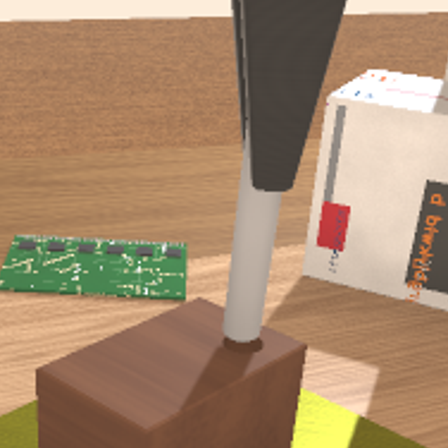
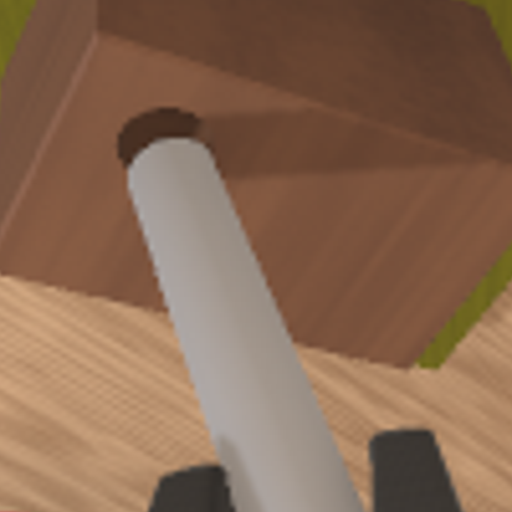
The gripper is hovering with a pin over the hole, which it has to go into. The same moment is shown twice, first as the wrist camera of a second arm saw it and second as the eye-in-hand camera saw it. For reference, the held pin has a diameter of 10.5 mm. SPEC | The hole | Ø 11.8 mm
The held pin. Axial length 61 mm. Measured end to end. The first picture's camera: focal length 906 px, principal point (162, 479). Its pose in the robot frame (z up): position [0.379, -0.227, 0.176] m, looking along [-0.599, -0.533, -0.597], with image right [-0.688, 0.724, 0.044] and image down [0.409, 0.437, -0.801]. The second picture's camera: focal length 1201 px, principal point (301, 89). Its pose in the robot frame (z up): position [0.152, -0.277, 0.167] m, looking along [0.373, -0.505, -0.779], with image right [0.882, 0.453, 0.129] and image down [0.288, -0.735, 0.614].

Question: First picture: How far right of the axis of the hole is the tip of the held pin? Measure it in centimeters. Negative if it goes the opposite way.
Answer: -0.09
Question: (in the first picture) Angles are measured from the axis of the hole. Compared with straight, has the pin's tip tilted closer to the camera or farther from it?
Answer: Farther from the camera.
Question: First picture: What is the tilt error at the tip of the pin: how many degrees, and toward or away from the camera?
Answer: 11.3° away from the camera
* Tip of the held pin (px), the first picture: (241, 331)
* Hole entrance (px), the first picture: (243, 343)
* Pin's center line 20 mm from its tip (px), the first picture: (249, 271)
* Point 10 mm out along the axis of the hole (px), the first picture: (246, 310)
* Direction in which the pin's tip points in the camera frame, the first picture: [-0.04, 0.67, 0.74]
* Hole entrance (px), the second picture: (165, 145)
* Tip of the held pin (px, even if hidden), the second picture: (169, 170)
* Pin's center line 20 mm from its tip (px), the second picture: (211, 281)
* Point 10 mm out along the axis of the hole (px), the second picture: (168, 201)
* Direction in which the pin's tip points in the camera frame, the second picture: [-0.31, -0.54, 0.78]
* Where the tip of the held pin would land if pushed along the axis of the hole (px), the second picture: (168, 150)
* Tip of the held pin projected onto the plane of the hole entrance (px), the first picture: (239, 343)
